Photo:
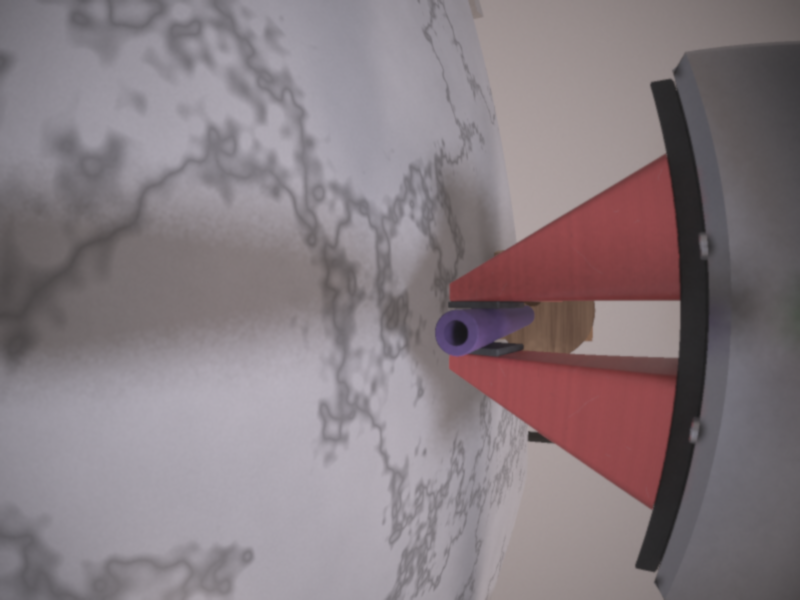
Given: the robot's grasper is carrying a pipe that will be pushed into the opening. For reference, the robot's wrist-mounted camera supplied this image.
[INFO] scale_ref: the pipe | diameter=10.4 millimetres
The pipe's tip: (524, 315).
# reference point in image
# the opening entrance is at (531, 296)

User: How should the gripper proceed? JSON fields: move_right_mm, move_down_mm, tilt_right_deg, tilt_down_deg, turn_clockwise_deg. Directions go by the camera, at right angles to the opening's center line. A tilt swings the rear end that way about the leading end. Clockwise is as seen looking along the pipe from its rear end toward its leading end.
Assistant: {"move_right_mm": -1.7, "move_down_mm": 0.4, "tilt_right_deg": 1, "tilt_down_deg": 14, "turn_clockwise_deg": 0}
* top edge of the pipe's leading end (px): (526, 305)
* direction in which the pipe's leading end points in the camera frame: [0.47, 0.00, 0.88]
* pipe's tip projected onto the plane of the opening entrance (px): (534, 295)
